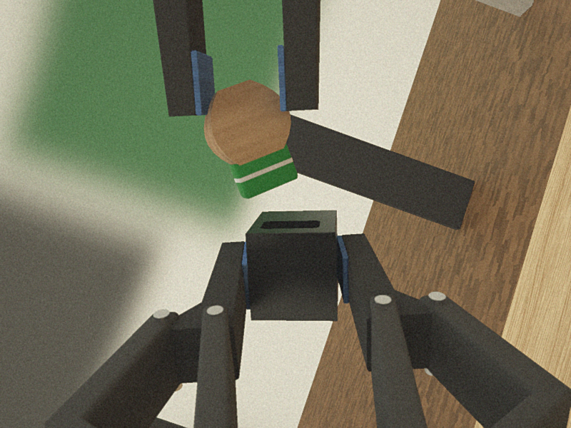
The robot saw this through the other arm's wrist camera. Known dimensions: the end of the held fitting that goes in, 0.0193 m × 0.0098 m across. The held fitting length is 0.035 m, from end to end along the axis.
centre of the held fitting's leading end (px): (270, 188)
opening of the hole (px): (290, 224)
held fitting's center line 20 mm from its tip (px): (248, 131)
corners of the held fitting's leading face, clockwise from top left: (242, 197), (290, 178), (298, 178), (248, 199)
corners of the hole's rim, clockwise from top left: (264, 221), (320, 220), (319, 228), (259, 229)
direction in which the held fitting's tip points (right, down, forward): [0.35, 0.92, 0.19]

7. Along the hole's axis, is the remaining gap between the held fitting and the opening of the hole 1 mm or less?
no
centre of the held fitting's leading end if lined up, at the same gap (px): (288, 183)
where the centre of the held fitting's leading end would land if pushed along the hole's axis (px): (272, 230)
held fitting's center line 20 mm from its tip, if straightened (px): (267, 128)

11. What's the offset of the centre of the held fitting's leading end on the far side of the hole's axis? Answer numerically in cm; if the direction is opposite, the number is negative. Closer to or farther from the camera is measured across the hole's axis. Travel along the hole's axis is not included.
-0.8

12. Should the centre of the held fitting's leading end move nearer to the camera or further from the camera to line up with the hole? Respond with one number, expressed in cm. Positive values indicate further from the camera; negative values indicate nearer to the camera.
+0.8

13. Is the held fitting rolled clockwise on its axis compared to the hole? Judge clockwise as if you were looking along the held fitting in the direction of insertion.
no

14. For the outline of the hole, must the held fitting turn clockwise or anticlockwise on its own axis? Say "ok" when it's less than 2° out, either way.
clockwise

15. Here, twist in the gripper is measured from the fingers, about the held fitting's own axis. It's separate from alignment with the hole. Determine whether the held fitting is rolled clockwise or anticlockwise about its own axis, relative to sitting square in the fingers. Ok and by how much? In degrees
anticlockwise, 25°

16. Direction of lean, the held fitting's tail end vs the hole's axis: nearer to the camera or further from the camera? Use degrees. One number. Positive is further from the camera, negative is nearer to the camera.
+2
